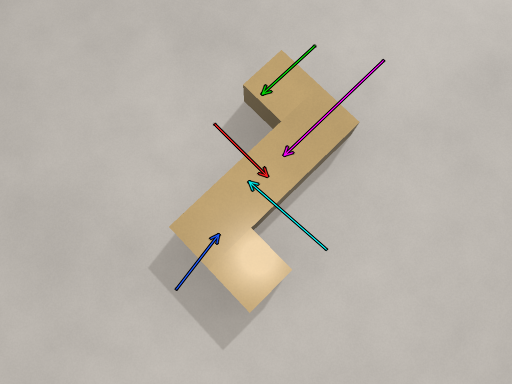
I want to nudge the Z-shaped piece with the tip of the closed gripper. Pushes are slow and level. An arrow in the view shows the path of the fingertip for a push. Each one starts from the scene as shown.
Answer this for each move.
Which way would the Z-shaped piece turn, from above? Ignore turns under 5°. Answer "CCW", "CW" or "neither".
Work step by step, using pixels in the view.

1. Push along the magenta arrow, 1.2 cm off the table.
Center of mass: (266, 178)
Path: (383, 60) to (284, 155)
Looking along the push, its line passes 0.2 cm right of the center of mass.
That leaves almost no lever to turn it.
Answer: neither

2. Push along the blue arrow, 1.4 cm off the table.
Center of mass: (266, 178)
Path: (176, 289) to (218, 234)
Looking along the push, its line passes 0.1 cm left of the center of mass.
That leaves almost no lever to turn it.
Answer: neither
